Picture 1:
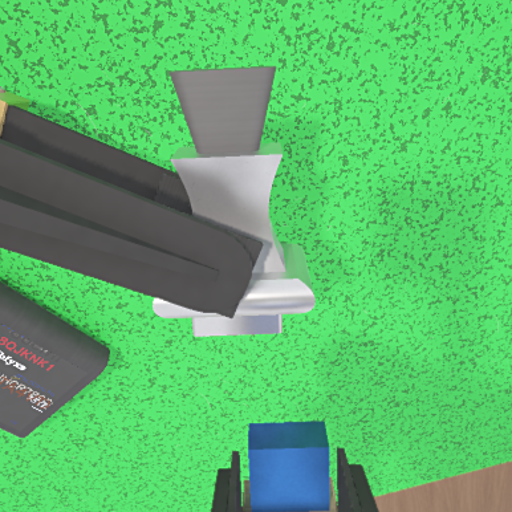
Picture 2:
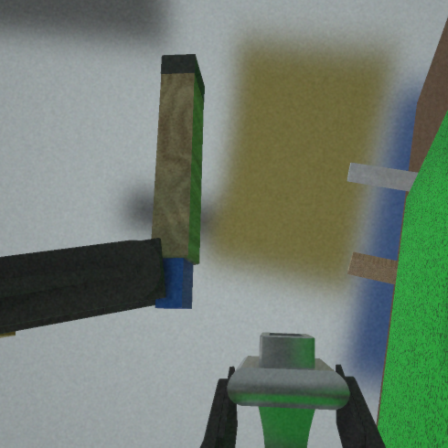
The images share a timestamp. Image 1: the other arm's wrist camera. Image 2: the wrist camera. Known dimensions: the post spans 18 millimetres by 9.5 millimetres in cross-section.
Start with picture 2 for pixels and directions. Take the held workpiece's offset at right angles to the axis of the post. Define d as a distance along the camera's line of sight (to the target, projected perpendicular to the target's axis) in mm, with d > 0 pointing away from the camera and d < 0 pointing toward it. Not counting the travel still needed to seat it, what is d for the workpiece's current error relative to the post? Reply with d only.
-17
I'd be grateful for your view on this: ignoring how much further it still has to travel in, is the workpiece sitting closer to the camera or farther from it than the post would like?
closer
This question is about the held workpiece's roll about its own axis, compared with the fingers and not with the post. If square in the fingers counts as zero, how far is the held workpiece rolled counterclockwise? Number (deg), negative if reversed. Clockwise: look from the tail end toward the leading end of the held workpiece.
0.0
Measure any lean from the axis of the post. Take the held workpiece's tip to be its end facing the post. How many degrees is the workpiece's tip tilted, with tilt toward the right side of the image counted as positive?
2.5°
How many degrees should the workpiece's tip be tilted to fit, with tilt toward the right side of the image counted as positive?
-2.5°
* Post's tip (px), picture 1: (287, 434)
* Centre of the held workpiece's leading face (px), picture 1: (238, 321)
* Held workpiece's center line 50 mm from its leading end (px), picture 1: (228, 151)
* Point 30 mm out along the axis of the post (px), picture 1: (284, 315)
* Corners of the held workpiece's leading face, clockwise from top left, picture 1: (198, 309), (280, 306), (283, 334), (192, 337)
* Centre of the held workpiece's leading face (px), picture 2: (285, 334)
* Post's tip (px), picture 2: (174, 308)
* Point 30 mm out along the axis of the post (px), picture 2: (170, 394)
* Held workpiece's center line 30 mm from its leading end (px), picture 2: (284, 433)
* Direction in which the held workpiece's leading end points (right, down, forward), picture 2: [0.03, -0.97, 0.25]
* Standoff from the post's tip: 9 mm
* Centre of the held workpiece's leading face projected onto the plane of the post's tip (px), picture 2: (284, 306)
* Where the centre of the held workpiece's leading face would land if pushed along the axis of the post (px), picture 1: (240, 349)
